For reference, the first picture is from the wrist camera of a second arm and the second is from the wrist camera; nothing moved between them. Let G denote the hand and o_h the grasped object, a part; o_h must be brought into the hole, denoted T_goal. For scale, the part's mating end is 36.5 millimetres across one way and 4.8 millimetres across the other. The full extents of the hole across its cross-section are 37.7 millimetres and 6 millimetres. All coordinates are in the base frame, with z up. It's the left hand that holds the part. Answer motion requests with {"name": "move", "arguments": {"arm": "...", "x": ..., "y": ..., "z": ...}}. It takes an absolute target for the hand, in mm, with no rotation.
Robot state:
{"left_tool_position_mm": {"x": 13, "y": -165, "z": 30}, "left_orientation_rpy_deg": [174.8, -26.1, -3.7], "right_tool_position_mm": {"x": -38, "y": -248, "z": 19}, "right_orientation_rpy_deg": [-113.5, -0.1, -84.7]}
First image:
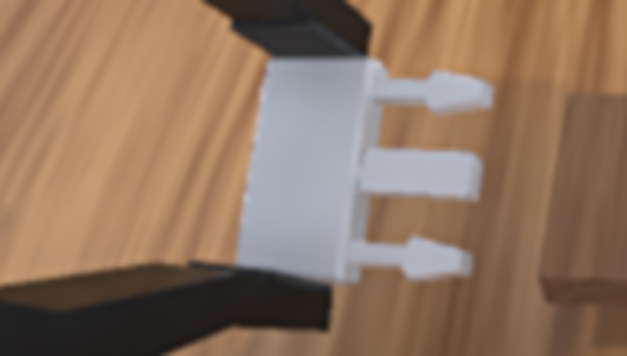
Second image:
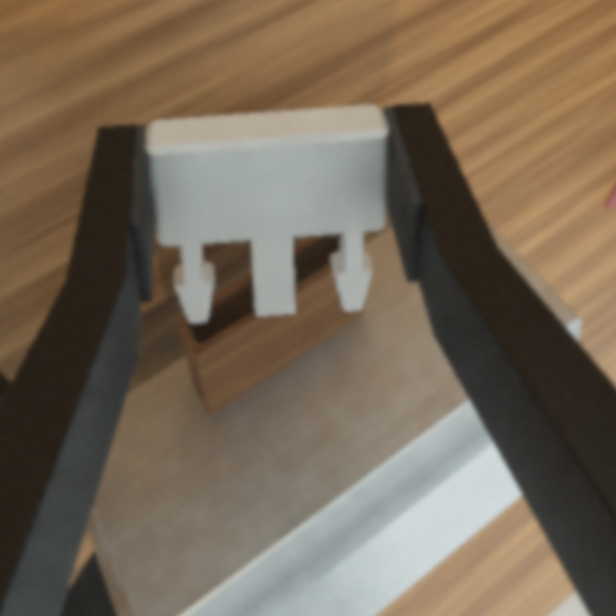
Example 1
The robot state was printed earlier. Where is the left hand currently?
{"x": 13, "y": -165, "z": 30}
